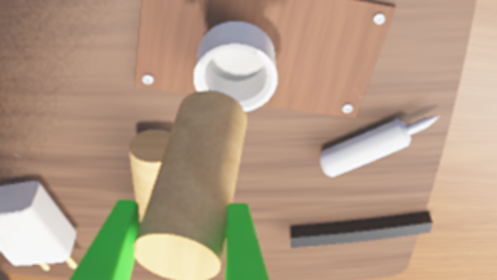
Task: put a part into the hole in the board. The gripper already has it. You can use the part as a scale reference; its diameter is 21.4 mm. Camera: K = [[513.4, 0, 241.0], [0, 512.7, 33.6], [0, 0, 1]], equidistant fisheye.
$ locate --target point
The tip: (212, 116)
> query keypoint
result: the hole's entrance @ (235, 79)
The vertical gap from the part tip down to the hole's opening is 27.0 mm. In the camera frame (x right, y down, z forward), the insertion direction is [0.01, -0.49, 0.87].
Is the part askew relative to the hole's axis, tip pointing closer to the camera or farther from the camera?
Closer
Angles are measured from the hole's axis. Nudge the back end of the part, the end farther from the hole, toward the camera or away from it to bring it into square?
Toward the camera
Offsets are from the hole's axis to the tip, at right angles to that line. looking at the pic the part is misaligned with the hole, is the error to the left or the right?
to the left
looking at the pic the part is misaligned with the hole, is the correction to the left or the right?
to the right
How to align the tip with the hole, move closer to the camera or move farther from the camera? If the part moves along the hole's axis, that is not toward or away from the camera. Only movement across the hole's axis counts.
Farther
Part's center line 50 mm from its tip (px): (177, 253)
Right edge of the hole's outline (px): (267, 81)
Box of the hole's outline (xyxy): [203, 52, 267, 105]
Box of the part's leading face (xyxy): [178, 90, 246, 140]
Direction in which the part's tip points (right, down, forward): [0.13, -0.55, 0.82]
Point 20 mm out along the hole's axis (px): (234, 114)
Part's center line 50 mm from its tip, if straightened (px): (202, 247)
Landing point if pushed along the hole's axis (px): (216, 68)
